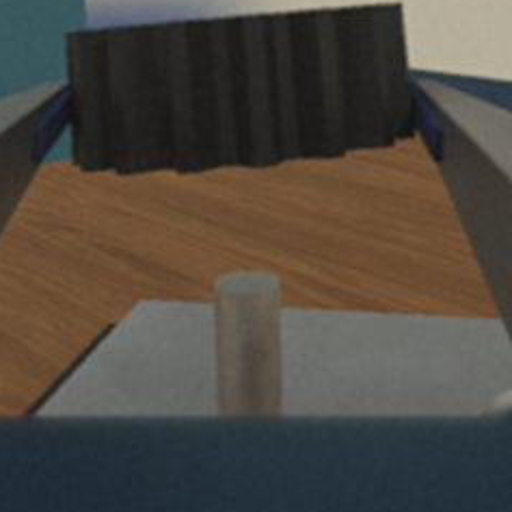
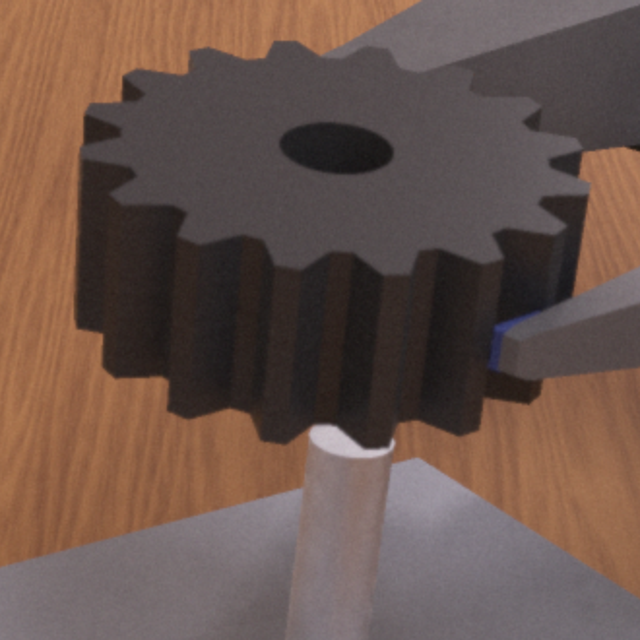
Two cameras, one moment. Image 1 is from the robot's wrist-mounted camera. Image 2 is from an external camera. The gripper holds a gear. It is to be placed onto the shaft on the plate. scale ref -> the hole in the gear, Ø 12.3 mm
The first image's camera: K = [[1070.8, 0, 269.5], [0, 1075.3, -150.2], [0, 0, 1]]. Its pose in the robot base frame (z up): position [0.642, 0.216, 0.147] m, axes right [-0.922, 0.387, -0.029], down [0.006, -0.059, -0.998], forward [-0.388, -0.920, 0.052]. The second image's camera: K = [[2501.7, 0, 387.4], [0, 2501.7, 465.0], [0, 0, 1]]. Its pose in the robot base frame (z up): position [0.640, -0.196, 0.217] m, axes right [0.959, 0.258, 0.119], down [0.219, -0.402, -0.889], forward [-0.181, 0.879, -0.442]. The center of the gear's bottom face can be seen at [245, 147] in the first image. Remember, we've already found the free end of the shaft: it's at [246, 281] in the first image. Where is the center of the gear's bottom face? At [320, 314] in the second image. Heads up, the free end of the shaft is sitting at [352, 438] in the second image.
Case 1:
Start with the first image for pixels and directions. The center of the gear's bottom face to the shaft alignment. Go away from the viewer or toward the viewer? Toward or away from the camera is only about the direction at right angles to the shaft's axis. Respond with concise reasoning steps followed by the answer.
The first image: bottom at [245, 147], shaft at [246, 281]
The second image: bottom at [320, 314], shaft at [352, 438]
Let g be the gap along the axis, d the offset away from the first image's camera, and s the offset to the right in the first image
s ≈ 0.4 mm
In the first image it looks 20.0 mm out along the axis: 0.95 g + 0.32 d = 20.0
In the second image it looks 13.3 mm out along the axis: 0.9 g - 0.36 d + 0.24 s = 13.3
Solving: g = 18.1 mm, d = 8.7 mm
Answer: toward

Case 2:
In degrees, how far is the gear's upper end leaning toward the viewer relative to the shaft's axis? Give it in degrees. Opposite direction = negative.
-6

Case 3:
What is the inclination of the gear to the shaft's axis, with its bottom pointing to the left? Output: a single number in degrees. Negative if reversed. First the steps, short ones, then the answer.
Bottom at [245, 147]
20 mm back along its center line: [235, 21]
If it were straight, that would be at [242, 21]
The difference has a component of 6.9 px to the left
At about 6.16 px/mm, that's 6.9 / 6.16 = 1.1 mm
Its upper end leans asin(1.1 / 20) = 3° that way, so its bottom points to the right
Answer: -3
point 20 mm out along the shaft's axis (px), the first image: [243, 147]
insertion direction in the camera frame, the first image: [0.03, 1.00, -0.05]
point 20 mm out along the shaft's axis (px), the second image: [371, 281]
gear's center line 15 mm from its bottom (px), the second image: [332, 194]
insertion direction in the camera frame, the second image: [-0.12, 0.89, 0.44]
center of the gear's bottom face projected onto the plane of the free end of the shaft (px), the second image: [303, 459]
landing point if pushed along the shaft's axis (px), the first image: [248, 262]
